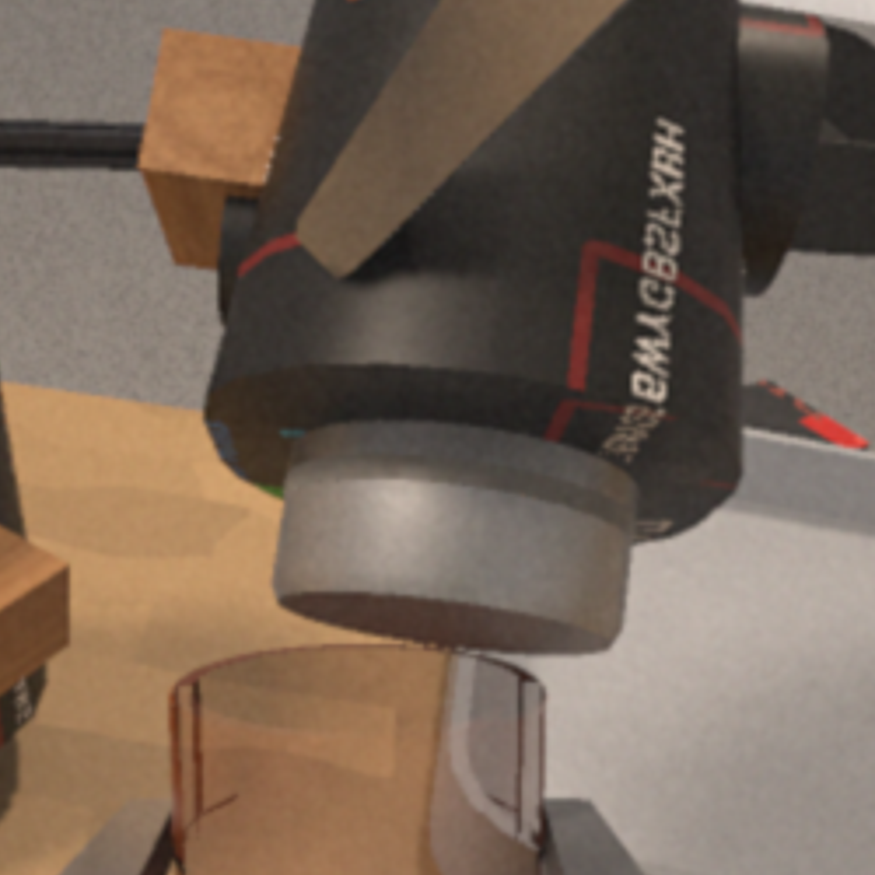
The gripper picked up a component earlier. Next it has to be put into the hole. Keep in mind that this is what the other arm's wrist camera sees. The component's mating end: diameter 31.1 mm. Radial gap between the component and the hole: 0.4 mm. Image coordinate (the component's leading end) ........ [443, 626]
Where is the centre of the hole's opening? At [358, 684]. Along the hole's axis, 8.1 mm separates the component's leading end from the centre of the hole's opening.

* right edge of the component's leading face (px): [609, 649]
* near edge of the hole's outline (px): [353, 731]
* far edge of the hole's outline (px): [362, 647]
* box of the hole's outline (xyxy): [191, 647, 523, 731]
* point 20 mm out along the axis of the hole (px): [357, 478]
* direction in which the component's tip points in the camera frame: [-0.14, 0.98, -0.16]
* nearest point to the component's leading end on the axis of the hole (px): [357, 603]
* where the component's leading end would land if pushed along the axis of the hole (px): [443, 714]
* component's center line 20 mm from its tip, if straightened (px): [444, 396]
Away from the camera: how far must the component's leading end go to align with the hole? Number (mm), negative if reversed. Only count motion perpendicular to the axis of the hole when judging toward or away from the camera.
10.6
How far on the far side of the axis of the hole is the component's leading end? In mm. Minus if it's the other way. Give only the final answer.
-10.6
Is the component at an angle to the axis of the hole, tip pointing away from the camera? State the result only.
no
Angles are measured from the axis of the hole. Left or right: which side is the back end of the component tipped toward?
Right
